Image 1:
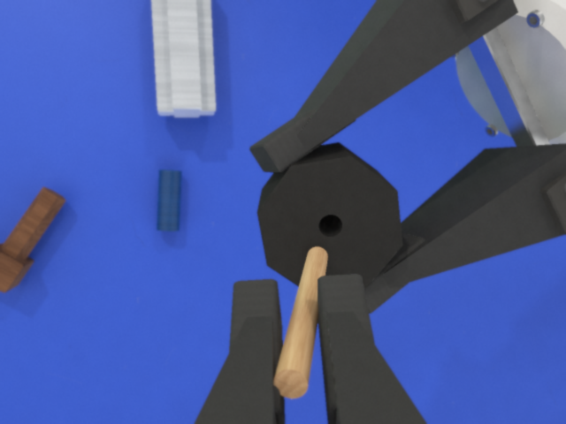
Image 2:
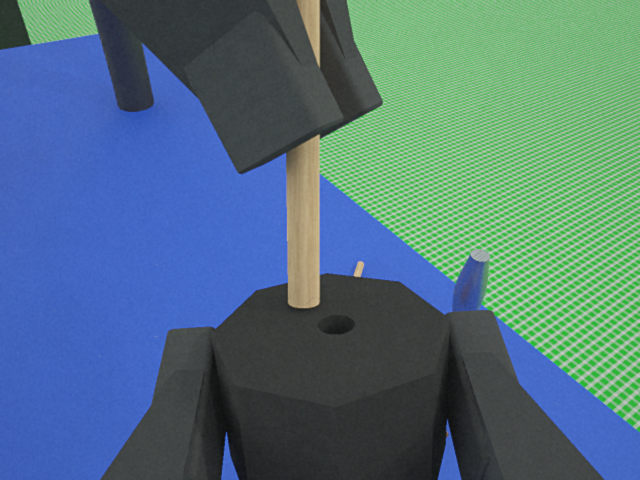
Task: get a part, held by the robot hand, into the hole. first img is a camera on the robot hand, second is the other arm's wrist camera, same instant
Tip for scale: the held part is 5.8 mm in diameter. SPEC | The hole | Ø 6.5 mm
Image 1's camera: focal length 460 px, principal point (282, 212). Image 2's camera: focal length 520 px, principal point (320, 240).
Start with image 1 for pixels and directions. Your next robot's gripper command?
Tilt the part's rear end 9° to the right, pivoting on its tip. Move the part 5.5 mm to the right and 7.8 mm toward the viewer. Then push it straight in.
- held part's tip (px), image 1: (317, 256)
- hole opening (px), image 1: (330, 225)
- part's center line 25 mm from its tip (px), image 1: (308, 298)
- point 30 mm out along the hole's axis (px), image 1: (344, 269)
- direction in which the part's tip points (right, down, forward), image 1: [0.15, -0.29, 0.94]
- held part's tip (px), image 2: (303, 302)
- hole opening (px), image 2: (336, 324)
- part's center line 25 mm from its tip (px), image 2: (302, 168)
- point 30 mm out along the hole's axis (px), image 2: (326, 153)
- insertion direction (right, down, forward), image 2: [0.06, 0.93, 0.37]
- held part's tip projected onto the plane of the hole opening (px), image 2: (303, 305)
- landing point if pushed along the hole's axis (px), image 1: (317, 255)
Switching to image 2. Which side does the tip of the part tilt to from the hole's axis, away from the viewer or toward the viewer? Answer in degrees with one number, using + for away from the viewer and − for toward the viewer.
-8
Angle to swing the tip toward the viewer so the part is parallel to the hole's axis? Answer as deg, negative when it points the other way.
-8
